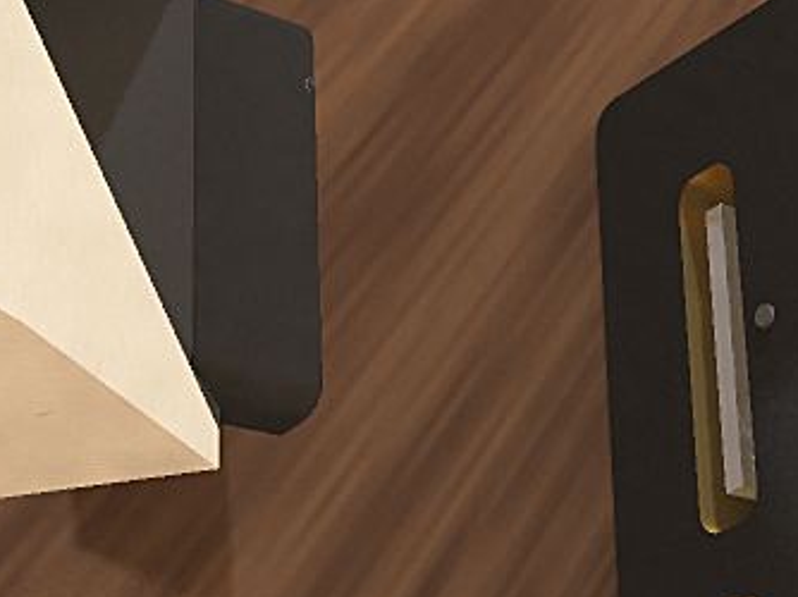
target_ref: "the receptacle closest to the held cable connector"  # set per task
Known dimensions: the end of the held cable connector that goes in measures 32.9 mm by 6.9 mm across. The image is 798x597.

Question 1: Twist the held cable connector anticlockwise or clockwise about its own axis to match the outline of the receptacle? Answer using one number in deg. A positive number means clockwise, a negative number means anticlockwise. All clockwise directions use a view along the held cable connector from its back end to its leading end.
3
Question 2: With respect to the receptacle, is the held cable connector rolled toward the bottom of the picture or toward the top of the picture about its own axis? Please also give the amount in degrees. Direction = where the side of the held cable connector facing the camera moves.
3° up
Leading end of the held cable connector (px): (293, 224)
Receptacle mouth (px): (716, 342)
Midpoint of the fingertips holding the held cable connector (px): (95, 179)
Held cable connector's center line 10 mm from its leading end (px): (170, 189)
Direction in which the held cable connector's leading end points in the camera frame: [0.70, 0.26, 0.67]
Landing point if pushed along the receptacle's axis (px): (716, 341)
